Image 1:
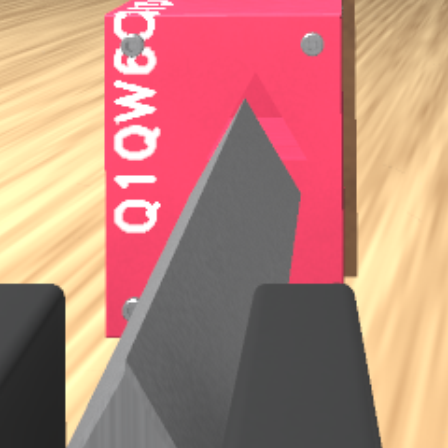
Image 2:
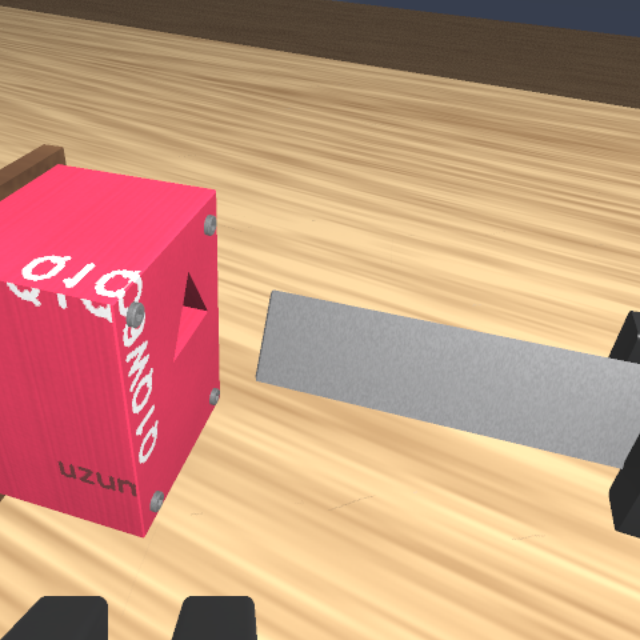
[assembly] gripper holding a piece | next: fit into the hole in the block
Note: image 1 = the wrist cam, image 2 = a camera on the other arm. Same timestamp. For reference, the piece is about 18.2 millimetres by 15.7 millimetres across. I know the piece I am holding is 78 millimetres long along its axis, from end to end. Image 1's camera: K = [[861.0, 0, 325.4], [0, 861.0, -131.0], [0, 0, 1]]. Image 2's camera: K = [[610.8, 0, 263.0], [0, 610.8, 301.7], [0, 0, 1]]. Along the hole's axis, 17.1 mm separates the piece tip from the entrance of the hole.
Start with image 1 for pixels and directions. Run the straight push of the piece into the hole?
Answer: Yes. It's lined up and straight, so push it straight in.

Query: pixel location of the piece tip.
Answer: [245, 160]

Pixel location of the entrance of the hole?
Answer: [256, 130]

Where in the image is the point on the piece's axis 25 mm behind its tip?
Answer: [224, 221]

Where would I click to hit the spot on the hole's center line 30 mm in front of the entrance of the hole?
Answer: [236, 187]

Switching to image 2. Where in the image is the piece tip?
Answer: [268, 332]

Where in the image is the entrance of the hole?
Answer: [190, 315]

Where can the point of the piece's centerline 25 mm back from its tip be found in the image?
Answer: [392, 359]

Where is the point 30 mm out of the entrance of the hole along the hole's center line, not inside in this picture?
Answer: [331, 345]

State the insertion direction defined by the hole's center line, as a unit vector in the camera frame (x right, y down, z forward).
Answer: [-0.95, -0.19, 0.23]

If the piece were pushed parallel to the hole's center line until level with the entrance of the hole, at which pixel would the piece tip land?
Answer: [190, 315]

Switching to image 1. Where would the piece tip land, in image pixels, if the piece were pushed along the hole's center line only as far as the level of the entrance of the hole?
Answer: [256, 130]

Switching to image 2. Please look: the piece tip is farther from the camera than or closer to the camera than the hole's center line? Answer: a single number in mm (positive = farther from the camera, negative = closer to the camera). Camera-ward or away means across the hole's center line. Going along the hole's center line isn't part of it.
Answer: 0.1
